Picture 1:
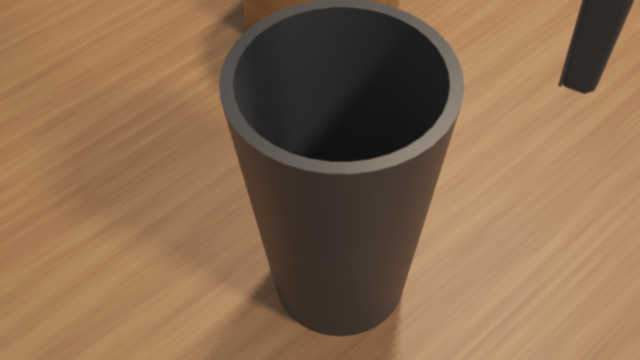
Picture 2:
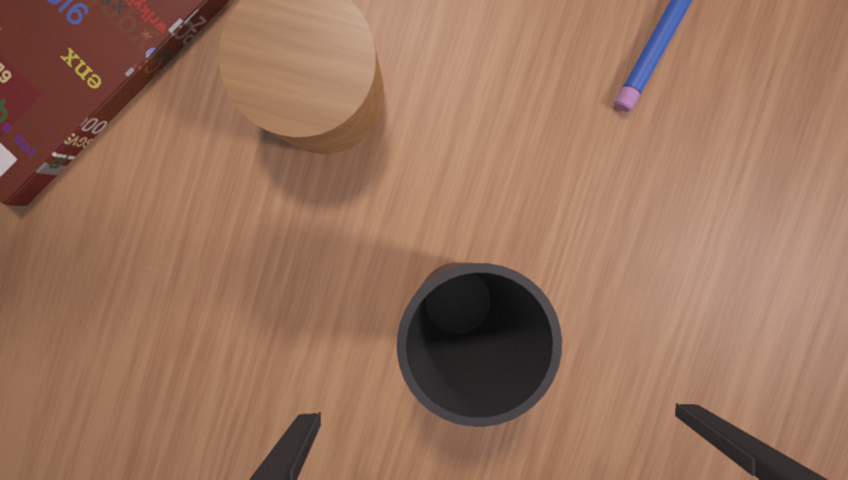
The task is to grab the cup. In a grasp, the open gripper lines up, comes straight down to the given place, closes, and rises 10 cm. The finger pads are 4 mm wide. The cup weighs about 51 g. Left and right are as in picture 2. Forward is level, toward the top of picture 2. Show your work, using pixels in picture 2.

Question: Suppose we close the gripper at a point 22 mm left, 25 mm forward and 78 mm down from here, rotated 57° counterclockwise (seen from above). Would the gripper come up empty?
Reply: Open fingertips: (359, 387) and (482, 189)
Their height above the table: 52 mm
Way in: clear.
The fingers overlap it by 43 mm from their tips.
They meet a corner or a slope.
That's too steep for friction to hold.
Answer: Yes.
